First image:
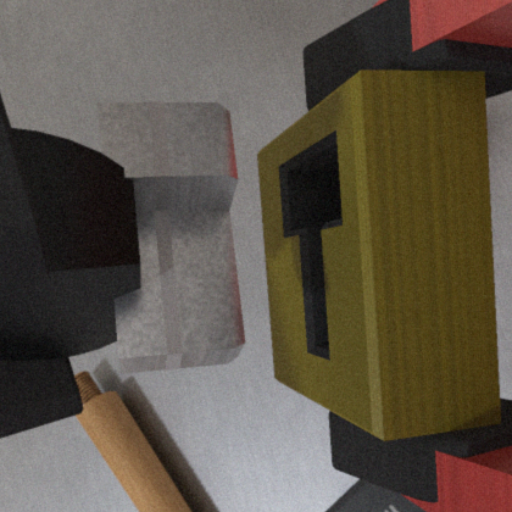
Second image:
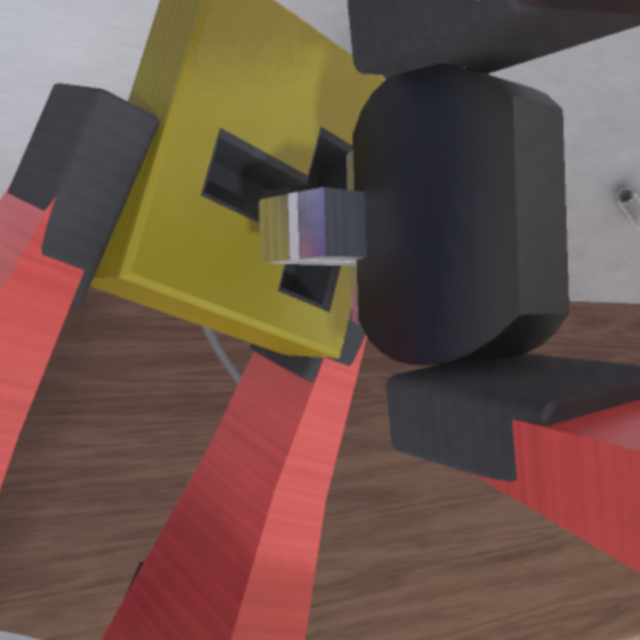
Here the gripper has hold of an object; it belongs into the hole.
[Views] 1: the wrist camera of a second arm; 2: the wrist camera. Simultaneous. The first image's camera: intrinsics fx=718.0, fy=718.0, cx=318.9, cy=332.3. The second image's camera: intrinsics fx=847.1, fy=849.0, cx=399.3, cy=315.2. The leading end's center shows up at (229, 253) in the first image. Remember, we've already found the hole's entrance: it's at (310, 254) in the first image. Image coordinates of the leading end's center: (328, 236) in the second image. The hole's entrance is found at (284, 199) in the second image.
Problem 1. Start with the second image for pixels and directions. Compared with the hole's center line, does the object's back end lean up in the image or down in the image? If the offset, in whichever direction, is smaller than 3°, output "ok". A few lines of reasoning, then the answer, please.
Leading end at (328, 236)
30 mm back along its center line: (494, 214)
If it were straight, that would be at (490, 221)
The difference has a component of 6.4 px up in the image
At about 8.44 px/mm, that's 6.4 / 8.44 = 0.8 mm
Its back end leans asin(0.8 / 30) = 2° that way, so its leading end points down in the image
Final answer: ok
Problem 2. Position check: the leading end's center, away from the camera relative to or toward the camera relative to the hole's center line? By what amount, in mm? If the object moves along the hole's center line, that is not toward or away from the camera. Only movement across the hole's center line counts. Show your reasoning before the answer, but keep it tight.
The second image: leading end at (328, 236), hole at (284, 199)
The first image: leading end at (229, 253), hole at (310, 254)
Let g be the gap along the axis, d the offset away from the second image's camera, and s the offset downward in the second image
s ≈ 6.3 mm
In the second image it looks 5.3 mm out along the axis: 0.61 g + 0.79 d - 0.03 s = 5.3
In the first image it looks 9.9 mm out along the axis: 0.96 g + 0.14 d - 0.25 s = 9.9
Solving: g = 12.3 mm, d = -2.6 mm
Final answer: toward, 2.6 mm
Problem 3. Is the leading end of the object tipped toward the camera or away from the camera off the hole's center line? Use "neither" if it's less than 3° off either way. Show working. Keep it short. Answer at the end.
Leading end at (328, 236)
30 mm back along its center line: (494, 214)
If it were straight, that would be at (490, 221)
The difference has a component of 4.5 px away from the camera
At about 5.31 px/mm, that's 4.5 / 5.31 = 0.8 mm
Its back end leans asin(0.8 / 30) = 2° that way, so its leading end points toward the camera
Final answer: neither
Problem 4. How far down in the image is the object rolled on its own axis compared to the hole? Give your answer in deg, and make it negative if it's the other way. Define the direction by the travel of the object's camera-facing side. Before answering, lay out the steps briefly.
Across its leading end, its midline runs from (326, 151) to (331, 321)
Matched to the hole, that would run from (346, 159) to (310, 317)
So it's rolled about 19° down in the image
Final answer: 19
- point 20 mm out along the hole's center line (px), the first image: (162, 264)
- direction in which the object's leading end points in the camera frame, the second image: [-0.72, 0.02, 0.70]
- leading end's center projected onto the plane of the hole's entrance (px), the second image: (277, 241)
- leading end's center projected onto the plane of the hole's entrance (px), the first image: (325, 247)
